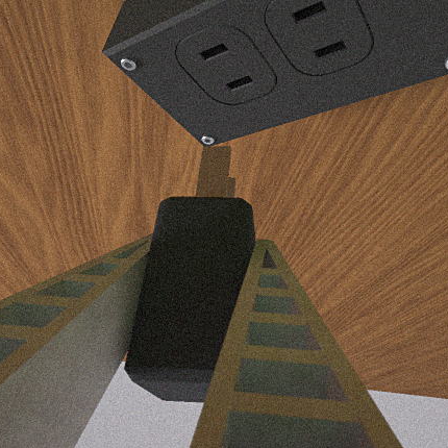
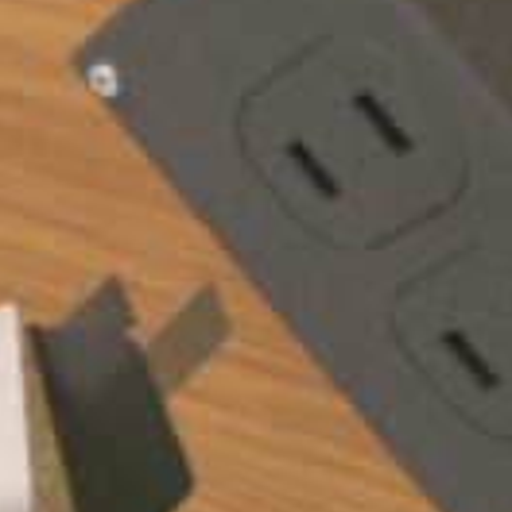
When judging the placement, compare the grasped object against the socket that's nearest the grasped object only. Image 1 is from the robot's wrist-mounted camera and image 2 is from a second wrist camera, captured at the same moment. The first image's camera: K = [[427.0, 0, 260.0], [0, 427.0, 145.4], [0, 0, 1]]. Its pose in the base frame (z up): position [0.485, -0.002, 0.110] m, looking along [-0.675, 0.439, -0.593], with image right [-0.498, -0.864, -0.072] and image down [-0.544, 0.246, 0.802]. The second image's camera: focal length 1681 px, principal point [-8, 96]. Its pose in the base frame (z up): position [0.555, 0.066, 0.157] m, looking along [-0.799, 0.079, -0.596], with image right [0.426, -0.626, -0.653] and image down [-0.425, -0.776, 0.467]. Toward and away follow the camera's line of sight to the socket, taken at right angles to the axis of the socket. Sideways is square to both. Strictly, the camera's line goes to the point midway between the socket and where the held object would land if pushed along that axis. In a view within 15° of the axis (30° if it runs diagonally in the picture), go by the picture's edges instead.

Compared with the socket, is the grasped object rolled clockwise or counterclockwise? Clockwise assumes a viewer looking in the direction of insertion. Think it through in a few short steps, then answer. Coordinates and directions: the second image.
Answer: Across its tip, its midline runs from [159, 271] to [180, 323]
Matched to the socket, that would run from [149, 274] to [190, 321]
So it's rolled about 28° clockwise
So: Clockwise
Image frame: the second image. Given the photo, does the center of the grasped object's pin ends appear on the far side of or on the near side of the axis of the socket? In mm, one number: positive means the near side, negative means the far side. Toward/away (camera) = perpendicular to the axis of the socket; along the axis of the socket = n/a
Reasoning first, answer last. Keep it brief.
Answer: The second image: tip at [170, 297], socket at [346, 148]
The first image: tip at [220, 163], socket at [227, 68]
Let g be the gap along the axis, d the offset away from the second image's camera, and s the offset downward in the second image
s ≈ -0.8 mm
In the second image it looks 23.1 mm out along the axis: 0.71 g + 0.7 d = 23.1
In the first image it looks 2.3 mm across the axis (right is positive): 0.73 d + 0.69 s = 2.3
Solving: g = 28.7 mm, d = 3.9 mm
So: -3.9
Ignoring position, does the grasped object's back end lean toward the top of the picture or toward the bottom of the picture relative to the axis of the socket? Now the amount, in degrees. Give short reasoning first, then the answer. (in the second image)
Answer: Tip at [170, 297]
10 mm back along its center line: [111, 355]
If it were straight, that would be at [109, 353]
The difference has a component of 3.6 px toward the bottom of the picture
At about 10.4 px/mm, that's 3.6 / 10.4 = 0.3 mm
Its back end leans asin(0.3 / 10) = 2° that way, so its tip points toward the top of the picture
So: Down, 2°
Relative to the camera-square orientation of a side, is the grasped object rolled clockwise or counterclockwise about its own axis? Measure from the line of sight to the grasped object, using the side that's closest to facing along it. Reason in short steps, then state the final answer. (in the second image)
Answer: Across its tip, its midline runs from [159, 271] to [180, 323]
Square to the camera, that would run from [148, 275] to [192, 320]
So it's rolled about 35° clockwise
So: Clockwise
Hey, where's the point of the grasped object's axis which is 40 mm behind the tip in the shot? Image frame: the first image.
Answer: [198, 343]
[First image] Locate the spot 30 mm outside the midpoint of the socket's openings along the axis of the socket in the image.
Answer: [211, 159]
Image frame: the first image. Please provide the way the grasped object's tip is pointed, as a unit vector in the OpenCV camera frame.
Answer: [0.04, -0.79, 0.61]
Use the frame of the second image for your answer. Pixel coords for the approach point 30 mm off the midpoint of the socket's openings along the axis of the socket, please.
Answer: [184, 295]
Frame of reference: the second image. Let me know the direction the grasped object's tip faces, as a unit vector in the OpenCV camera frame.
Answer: [0.63, -0.49, 0.60]
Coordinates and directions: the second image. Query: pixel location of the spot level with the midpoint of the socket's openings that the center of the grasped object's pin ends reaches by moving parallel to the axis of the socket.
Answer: [323, 159]
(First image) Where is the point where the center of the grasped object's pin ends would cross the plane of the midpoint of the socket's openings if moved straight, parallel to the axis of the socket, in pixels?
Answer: [233, 78]
